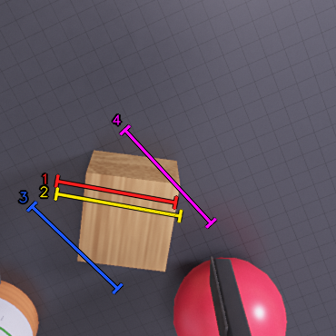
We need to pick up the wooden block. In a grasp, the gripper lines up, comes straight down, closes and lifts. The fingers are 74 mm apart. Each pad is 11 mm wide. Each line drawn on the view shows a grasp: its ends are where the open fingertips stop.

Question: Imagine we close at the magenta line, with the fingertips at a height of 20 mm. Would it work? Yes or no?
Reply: No
